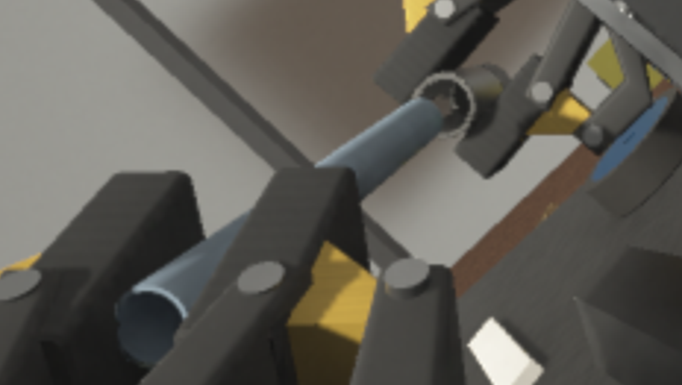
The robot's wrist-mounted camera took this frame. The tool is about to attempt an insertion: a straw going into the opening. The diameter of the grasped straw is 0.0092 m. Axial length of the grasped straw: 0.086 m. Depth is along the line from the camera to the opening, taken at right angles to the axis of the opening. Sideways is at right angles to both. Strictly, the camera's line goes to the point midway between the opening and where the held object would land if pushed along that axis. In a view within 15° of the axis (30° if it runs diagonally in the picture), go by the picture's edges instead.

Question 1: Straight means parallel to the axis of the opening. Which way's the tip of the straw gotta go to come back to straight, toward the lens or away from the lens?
Away
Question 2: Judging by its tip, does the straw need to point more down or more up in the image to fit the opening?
down
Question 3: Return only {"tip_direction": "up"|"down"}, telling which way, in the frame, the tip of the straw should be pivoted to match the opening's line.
{"tip_direction": "down"}
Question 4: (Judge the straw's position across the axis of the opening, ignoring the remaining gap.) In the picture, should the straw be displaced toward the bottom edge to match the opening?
No
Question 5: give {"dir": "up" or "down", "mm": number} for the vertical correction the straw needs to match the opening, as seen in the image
{"dir": "up", "mm": 1.2}
